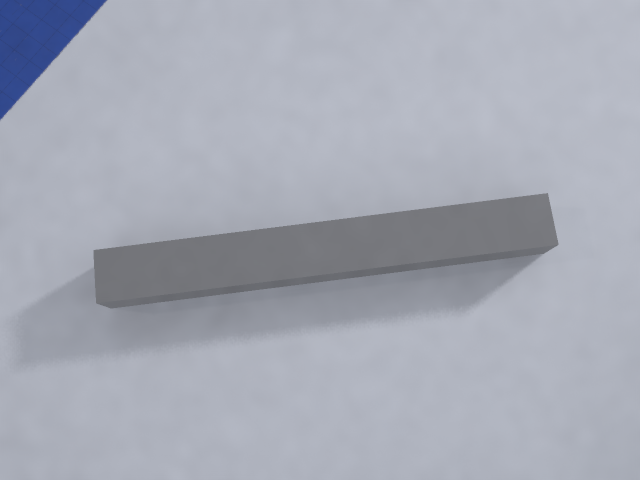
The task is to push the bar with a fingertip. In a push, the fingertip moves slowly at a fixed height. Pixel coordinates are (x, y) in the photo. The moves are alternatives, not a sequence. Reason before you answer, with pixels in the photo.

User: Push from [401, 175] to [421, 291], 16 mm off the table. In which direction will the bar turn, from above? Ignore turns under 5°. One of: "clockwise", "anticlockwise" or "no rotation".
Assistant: Center of mass: [325, 251]
Looking along the push, its line passes 49 mm left of the center of mass.
Pushing on the left turns it clockwise.
Answer: clockwise

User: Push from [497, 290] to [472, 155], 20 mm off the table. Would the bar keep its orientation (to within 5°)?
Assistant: Center of mass: [325, 251]
Looking along the push, its line passes 89 mm right of the center of mass.
Pushing on the right turns it counterclockwise.
Answer: No.

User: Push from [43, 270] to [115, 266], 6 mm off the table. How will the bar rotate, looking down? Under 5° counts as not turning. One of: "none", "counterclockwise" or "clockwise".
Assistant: Center of mass: [325, 251]
The line of the push goes through the center of mass.
That leaves almost no lever to turn it.
Answer: none

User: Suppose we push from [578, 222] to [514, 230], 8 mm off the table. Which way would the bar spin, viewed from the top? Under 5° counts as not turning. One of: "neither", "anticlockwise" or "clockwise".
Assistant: Center of mass: [325, 251]
Looking along the push, its line passes 1 mm left of the center of mass.
That leaves almost no lever to turn it.
Answer: neither
